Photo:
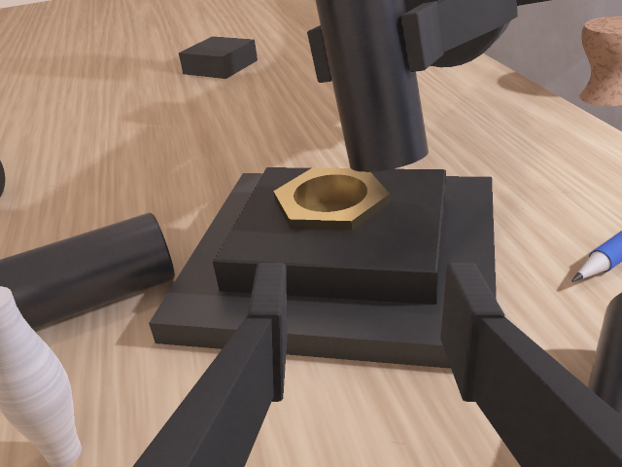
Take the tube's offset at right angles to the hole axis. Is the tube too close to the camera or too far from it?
Too close

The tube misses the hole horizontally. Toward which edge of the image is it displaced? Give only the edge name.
right

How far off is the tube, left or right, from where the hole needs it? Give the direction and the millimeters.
31.2 mm right

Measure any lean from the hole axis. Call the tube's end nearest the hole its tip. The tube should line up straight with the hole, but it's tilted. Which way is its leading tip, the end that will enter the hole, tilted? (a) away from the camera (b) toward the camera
b

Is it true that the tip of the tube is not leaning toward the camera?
No

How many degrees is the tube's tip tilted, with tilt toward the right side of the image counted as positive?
7°

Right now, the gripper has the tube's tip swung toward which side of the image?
Right

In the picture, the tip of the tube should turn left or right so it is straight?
left
